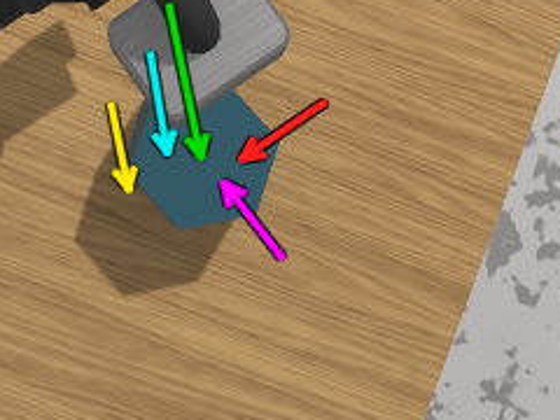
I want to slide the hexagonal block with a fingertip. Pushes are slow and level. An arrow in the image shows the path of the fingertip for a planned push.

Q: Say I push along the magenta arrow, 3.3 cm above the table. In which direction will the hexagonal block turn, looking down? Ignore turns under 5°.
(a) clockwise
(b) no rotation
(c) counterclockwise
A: b
